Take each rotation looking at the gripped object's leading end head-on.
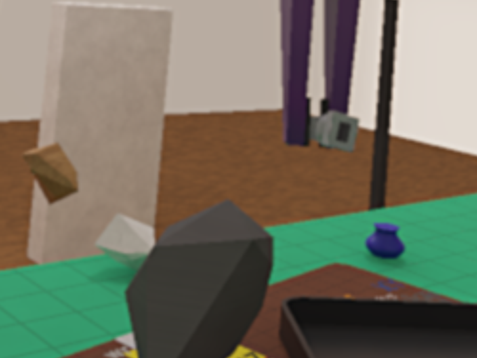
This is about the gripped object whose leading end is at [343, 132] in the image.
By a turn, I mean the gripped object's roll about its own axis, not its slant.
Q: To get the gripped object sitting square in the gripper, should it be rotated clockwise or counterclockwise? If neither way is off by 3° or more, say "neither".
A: Counterclockwise
